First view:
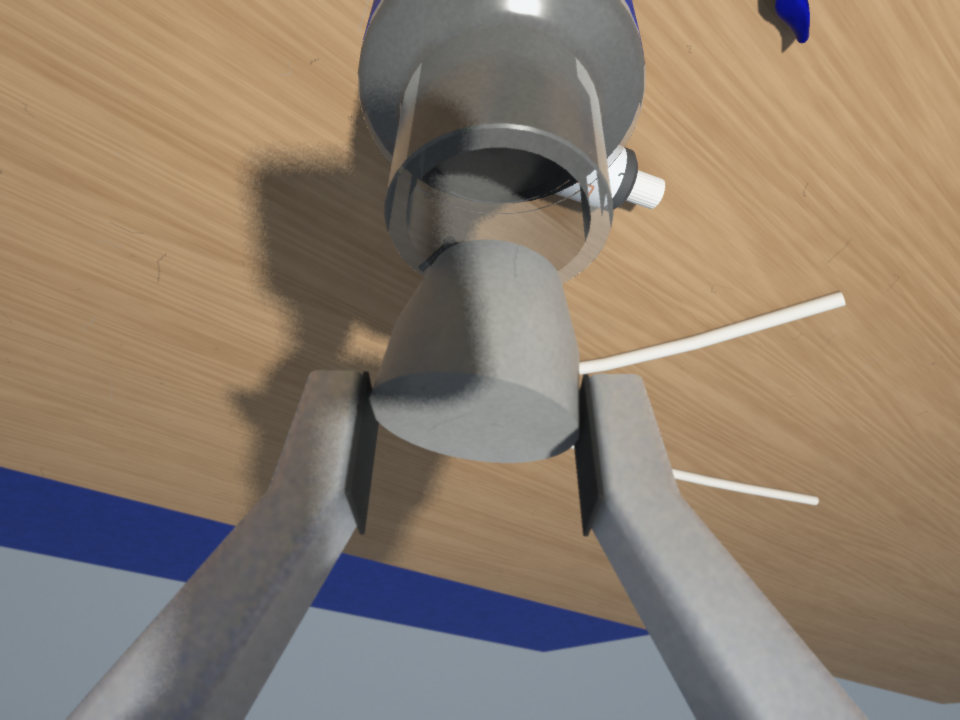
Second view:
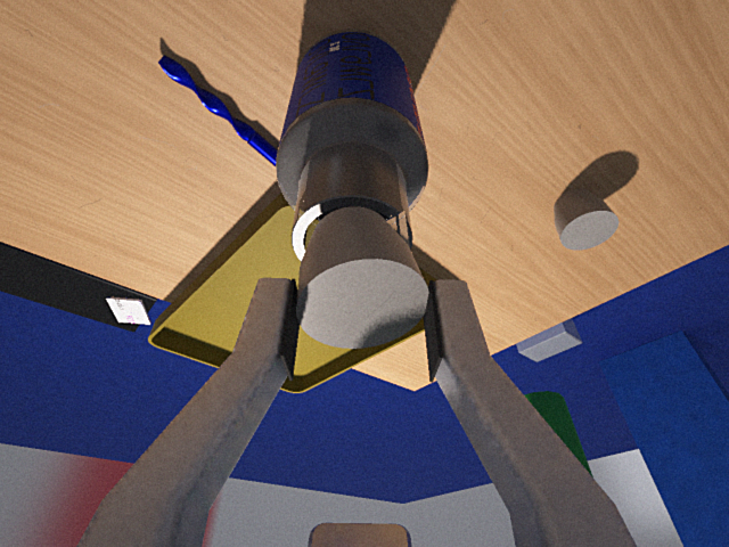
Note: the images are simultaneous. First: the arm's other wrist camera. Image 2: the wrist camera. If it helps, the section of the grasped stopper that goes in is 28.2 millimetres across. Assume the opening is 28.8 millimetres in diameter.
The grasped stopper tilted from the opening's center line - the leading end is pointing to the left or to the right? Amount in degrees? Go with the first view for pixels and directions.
Right, 7°

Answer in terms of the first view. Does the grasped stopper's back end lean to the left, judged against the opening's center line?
Yes

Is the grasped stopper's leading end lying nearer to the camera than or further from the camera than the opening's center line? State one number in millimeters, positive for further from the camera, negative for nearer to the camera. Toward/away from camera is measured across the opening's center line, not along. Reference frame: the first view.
+7

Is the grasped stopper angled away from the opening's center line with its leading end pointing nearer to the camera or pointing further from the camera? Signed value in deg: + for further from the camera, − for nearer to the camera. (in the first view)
-5

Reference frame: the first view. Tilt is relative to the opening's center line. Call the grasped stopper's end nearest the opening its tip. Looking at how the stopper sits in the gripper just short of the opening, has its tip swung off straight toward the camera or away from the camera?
Its tip has swung 5° toward the camera.
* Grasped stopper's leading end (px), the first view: (496, 283)
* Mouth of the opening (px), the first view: (498, 226)
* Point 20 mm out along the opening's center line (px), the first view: (496, 326)
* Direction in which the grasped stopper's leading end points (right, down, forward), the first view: [0.15, -0.86, 0.49]
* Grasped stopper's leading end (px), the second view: (351, 239)
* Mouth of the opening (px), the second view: (352, 244)
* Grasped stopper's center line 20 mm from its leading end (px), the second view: (361, 293)
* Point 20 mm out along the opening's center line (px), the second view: (352, 299)
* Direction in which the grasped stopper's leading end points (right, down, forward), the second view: [-0.14, -0.68, 0.72]
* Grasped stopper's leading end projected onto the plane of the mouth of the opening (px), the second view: (351, 226)
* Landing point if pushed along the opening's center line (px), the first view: (496, 259)

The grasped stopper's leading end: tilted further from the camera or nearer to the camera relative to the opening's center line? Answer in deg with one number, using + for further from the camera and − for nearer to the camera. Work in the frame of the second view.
+6

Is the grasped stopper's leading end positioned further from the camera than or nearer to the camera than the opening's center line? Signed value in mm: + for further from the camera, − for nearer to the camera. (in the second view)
-7
